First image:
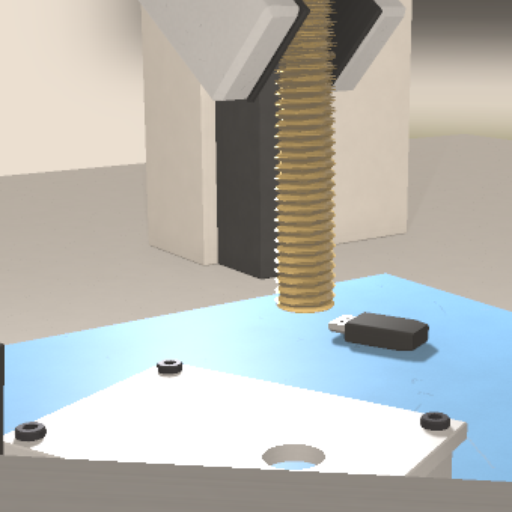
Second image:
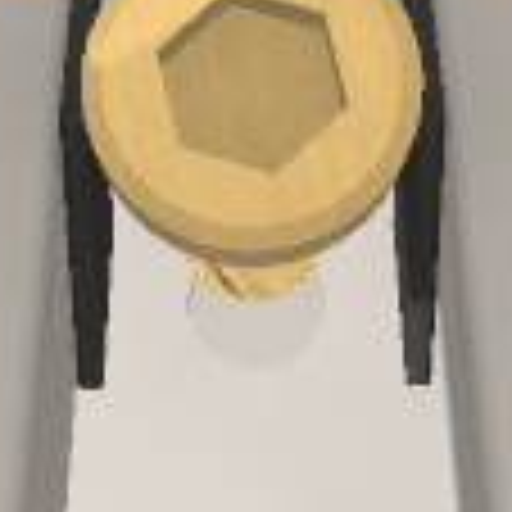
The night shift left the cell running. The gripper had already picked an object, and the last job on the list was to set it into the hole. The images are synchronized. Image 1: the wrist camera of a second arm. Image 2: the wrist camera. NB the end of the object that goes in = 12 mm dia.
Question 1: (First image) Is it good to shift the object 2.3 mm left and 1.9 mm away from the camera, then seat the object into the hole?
Yes. It's already straight, so go ahead.
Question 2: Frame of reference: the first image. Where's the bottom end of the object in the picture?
[305, 305]
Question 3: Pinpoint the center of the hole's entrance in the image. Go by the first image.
[293, 456]
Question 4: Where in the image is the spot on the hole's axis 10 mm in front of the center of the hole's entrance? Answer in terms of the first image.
[293, 410]
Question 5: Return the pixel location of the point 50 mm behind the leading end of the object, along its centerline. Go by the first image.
[305, 47]
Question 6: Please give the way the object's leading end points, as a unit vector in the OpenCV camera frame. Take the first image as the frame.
[-0.01, 0.98, 0.22]
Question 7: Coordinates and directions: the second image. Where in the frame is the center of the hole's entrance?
[256, 303]
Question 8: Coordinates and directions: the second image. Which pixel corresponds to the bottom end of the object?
[253, 233]
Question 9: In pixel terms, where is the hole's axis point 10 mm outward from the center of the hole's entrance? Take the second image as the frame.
[256, 294]
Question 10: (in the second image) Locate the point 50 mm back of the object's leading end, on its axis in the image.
[252, 138]
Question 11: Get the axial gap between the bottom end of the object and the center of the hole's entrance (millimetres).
32.7 mm
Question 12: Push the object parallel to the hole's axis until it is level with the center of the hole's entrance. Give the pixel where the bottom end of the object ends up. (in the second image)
[253, 273]
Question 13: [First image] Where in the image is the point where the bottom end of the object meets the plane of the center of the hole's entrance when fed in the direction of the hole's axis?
[305, 460]
